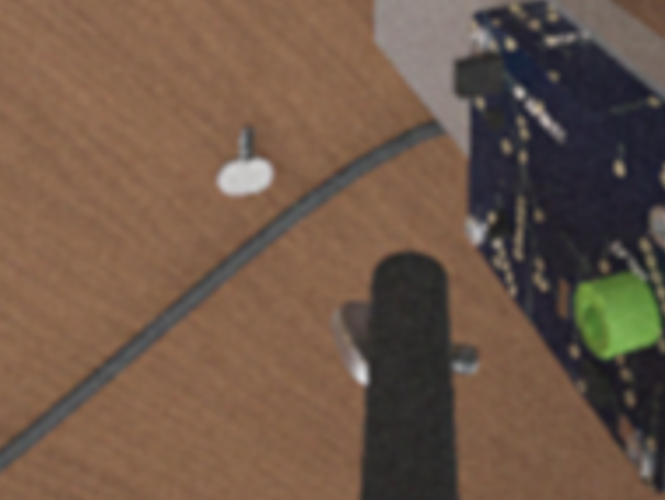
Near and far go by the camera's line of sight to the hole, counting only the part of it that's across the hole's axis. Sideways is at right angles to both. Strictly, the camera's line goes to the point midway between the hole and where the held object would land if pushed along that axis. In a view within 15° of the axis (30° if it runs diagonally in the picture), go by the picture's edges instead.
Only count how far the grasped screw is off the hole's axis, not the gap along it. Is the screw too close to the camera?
Yes.
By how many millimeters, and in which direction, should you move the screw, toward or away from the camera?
2.0 mm away from the camera
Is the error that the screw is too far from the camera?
No
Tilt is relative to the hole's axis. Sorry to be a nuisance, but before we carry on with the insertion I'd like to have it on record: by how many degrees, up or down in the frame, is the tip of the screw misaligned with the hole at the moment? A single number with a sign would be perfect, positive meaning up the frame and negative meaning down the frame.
-20.0°
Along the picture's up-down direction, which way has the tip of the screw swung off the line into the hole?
Downward
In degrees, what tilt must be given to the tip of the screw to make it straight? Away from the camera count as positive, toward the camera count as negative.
-18.5°
